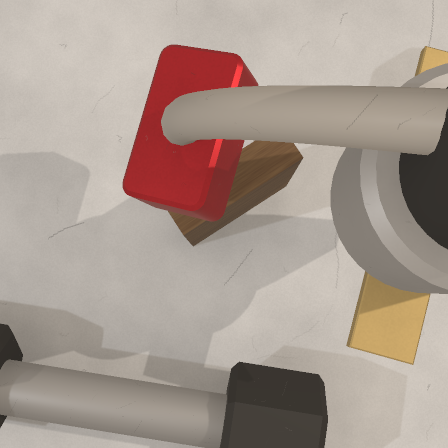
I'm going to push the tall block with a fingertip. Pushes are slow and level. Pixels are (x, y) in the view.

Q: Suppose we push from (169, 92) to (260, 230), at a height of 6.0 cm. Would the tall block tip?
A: Yes.
